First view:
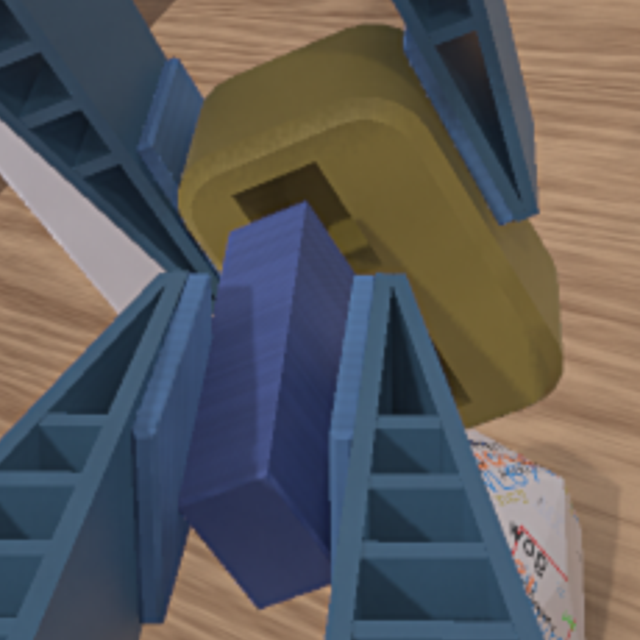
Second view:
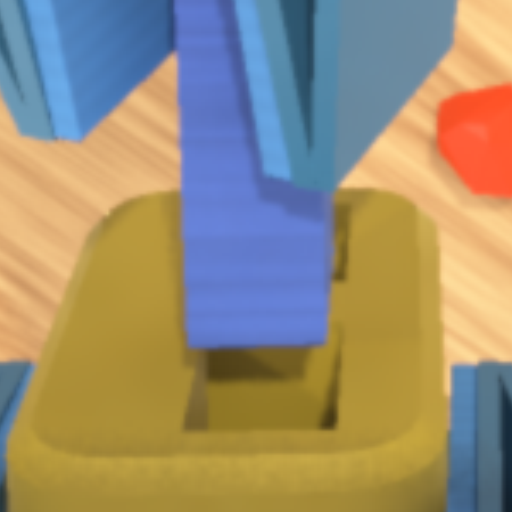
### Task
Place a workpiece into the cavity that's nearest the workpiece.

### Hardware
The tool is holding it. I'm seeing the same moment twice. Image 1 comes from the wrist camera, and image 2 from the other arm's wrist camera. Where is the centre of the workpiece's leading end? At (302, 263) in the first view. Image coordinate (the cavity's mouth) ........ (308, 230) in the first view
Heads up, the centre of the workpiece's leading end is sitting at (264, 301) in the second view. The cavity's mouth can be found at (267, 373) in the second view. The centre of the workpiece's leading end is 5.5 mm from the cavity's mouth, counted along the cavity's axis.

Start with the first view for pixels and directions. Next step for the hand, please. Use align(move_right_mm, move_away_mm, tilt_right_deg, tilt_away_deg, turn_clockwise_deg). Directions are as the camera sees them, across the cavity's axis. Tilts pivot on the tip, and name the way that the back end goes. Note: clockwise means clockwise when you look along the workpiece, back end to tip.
align(0.2, 0.2, 0, 0, 0)
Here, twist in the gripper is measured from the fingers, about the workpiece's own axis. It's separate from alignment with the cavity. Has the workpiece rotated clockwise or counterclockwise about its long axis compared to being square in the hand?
counterclockwise
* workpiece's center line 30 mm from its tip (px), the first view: (269, 497)
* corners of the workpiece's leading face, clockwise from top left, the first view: (230, 229), (306, 198), (372, 296), (297, 325)
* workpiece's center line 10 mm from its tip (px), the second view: (260, 163)
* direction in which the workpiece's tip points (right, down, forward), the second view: [0.00, 0.98, 0.22]
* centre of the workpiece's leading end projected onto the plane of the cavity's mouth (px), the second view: (266, 375)
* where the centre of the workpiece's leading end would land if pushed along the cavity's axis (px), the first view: (307, 228)
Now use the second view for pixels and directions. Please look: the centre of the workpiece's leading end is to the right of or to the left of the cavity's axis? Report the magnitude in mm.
0 mm
